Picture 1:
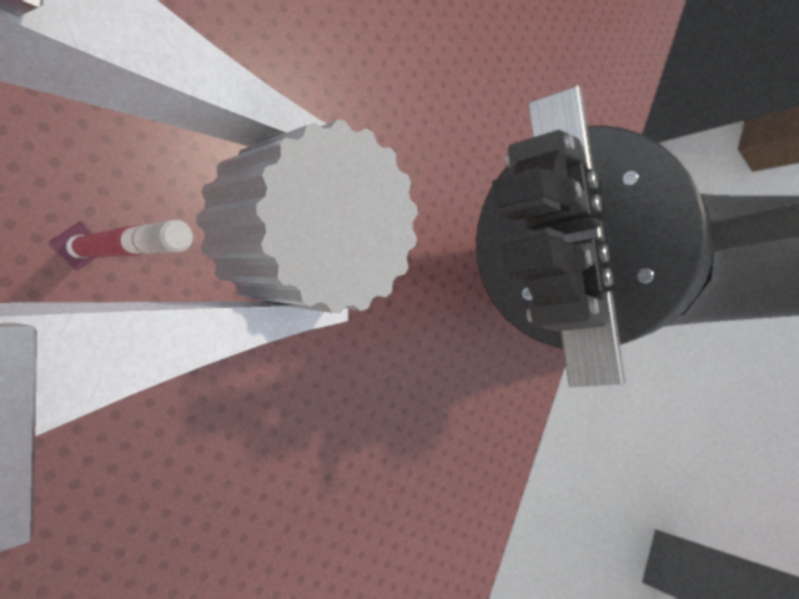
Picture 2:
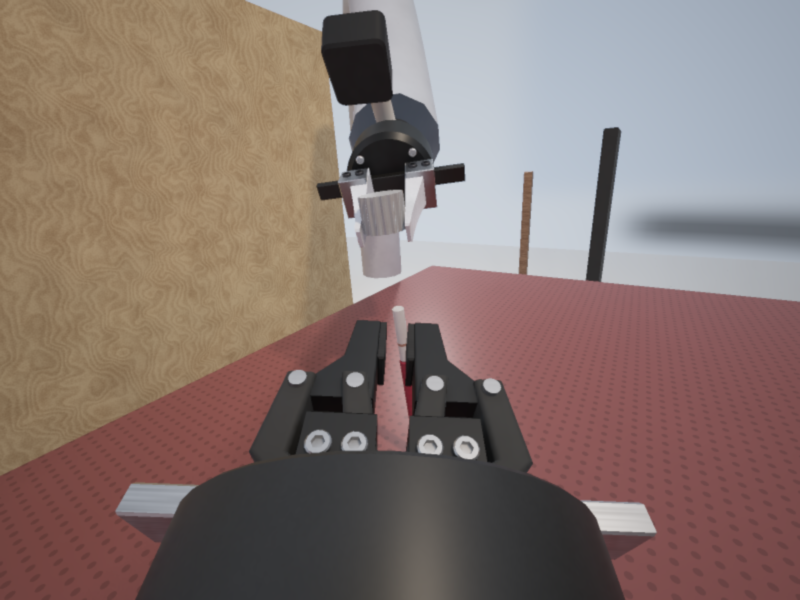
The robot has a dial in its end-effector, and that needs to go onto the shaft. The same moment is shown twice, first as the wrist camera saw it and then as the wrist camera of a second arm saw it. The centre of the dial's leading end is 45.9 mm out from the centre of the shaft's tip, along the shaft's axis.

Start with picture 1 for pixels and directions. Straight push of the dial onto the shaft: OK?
Yes. It's lined up and straight, so push it straight on.

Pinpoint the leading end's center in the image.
[275, 225]

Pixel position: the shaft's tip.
[177, 235]

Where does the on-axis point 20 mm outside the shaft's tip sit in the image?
[211, 232]

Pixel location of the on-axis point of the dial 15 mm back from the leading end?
[327, 220]

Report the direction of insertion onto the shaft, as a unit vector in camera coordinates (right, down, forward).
[-0.63, -0.05, 0.77]

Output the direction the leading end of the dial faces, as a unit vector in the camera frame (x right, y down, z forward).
[-0.63, -0.06, 0.77]

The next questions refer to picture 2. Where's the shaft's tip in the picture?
[397, 307]

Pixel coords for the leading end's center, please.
[385, 230]

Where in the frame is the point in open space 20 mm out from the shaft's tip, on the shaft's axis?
[392, 275]

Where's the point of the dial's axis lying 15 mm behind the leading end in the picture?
[381, 202]

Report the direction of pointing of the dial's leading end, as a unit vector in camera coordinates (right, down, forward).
[0.14, 0.92, 0.38]

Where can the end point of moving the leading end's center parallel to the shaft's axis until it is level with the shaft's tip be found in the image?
[397, 307]

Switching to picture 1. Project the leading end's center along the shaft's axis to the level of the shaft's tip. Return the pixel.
[177, 236]
